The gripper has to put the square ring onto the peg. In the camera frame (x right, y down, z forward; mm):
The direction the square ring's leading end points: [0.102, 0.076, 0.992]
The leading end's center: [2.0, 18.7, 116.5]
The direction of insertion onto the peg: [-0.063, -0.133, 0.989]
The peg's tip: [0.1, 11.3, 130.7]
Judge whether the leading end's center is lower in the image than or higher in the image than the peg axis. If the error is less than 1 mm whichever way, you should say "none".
Lower

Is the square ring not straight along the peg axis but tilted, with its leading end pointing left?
No

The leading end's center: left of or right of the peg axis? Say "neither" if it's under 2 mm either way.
neither

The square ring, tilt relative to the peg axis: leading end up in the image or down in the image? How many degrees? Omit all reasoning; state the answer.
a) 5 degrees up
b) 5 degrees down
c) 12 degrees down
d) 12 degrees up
c
